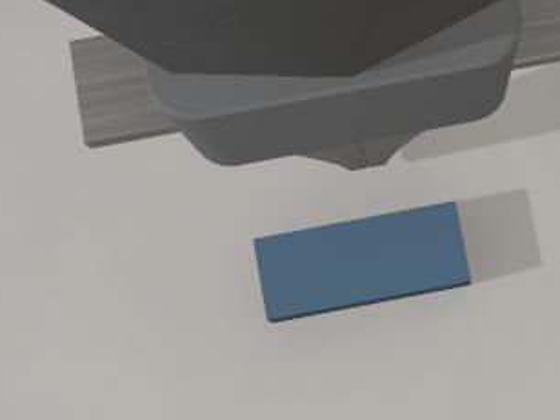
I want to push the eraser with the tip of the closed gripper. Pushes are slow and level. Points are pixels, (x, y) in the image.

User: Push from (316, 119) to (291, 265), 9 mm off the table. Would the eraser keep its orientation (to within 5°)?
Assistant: No
